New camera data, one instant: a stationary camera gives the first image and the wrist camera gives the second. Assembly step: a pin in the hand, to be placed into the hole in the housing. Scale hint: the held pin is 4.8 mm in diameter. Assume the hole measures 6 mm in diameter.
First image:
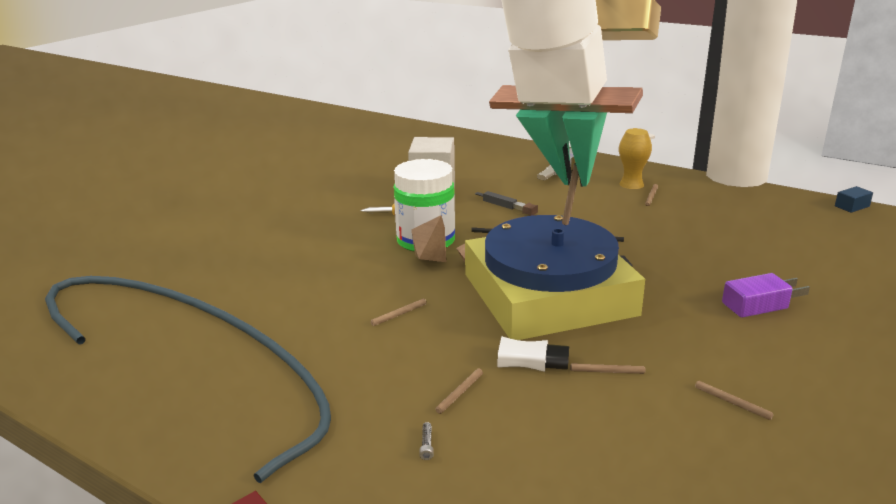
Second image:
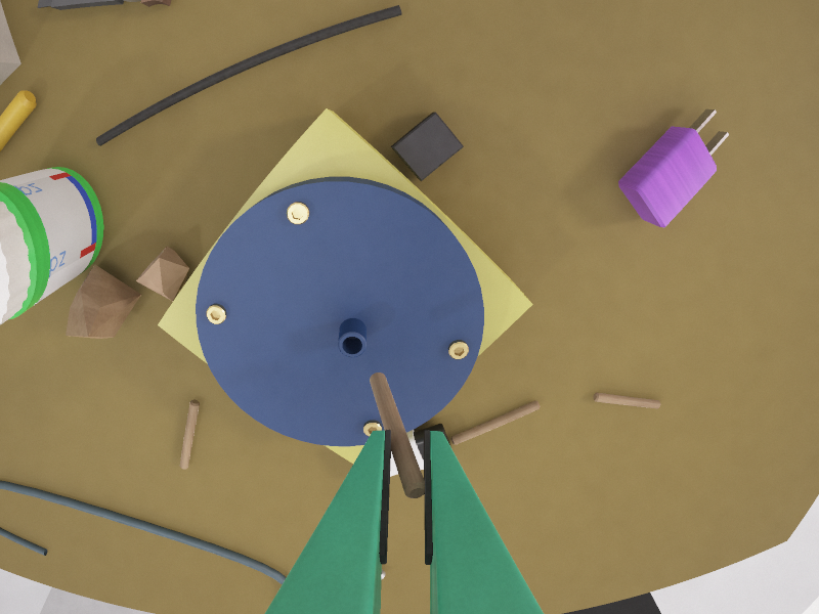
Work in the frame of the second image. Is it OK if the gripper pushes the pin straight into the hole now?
No. Tilt the pin's rear end 8 degrees left, pivoting on its tip. Move the pin 7.2 mm left and 5.8 mm closer to the camera. Then push it straight in.
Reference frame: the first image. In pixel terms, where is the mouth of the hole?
(558, 230)
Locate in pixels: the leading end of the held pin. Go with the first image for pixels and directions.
(565, 224)
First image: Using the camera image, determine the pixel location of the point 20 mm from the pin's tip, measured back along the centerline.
(570, 198)
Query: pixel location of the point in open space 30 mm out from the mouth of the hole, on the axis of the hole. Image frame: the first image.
(560, 191)
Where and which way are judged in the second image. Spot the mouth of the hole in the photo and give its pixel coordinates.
(352, 345)
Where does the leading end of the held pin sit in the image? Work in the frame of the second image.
(377, 378)
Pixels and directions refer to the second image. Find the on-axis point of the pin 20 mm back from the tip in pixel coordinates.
(391, 419)
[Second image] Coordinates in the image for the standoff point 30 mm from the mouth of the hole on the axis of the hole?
(350, 402)
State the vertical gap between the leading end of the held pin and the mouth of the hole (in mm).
9.3
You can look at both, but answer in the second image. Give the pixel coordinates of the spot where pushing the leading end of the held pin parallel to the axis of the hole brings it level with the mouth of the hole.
(376, 362)
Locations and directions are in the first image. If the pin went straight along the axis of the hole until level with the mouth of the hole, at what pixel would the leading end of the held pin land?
(564, 236)
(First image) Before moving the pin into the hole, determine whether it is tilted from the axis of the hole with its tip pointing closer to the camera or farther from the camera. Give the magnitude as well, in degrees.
3 degrees farther
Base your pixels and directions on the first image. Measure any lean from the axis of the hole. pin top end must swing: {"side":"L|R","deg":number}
{"side":"L","deg":7}
